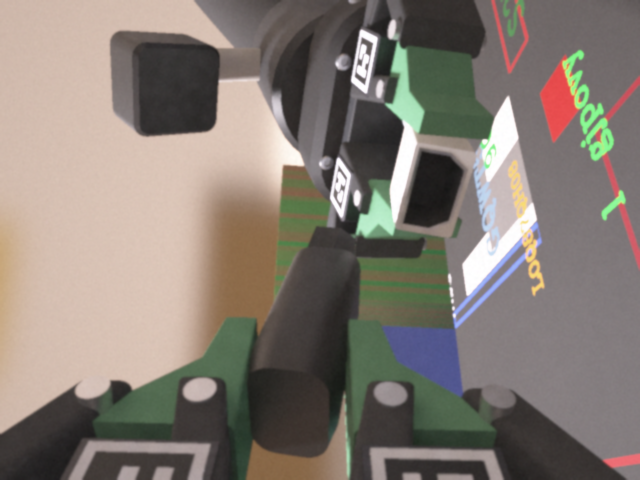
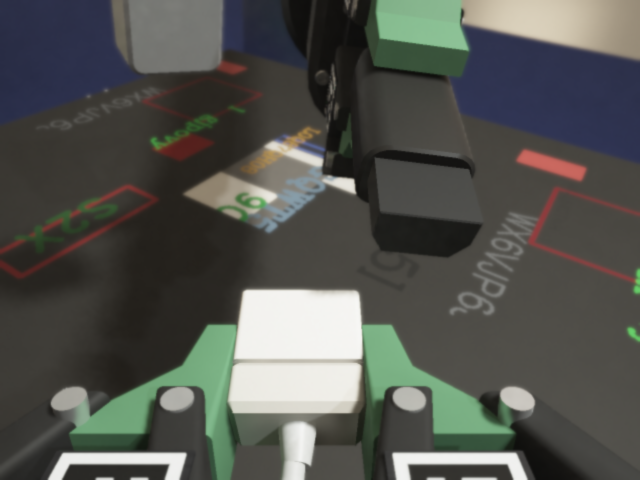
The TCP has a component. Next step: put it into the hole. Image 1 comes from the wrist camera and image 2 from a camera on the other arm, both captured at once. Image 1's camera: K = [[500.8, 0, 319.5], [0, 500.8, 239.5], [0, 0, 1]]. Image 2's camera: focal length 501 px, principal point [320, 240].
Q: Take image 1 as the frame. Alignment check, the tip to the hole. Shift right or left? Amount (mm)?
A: right, 25 mm

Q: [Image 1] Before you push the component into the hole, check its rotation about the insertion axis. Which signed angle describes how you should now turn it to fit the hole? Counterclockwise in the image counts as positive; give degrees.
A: -9°

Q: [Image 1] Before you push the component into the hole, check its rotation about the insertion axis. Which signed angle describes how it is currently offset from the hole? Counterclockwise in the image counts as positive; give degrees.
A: +9°

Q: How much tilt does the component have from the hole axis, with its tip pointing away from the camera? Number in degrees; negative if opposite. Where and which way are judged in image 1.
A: 1

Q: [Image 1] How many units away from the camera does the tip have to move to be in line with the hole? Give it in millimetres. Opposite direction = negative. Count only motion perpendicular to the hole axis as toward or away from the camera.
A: -15

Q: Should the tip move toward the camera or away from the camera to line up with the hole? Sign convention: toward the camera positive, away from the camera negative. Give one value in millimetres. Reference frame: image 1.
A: 15

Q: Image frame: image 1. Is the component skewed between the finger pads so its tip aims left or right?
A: right

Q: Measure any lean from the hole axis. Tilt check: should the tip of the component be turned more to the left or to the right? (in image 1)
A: left

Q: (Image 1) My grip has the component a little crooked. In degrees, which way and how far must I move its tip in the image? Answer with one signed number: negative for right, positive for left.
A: 6°
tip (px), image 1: [335, 259]
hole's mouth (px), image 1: [434, 192]
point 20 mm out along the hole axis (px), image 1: [446, 230]
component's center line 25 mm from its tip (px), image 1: [318, 316]
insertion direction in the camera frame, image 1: [0.07, -0.47, 0.88]
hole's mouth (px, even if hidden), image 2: [301, 314]
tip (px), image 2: [423, 237]
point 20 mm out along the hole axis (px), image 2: [303, 244]
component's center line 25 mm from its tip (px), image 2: [407, 145]
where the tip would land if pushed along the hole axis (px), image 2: [424, 242]
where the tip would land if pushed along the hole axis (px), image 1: [336, 256]

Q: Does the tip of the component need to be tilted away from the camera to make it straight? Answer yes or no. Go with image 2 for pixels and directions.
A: no
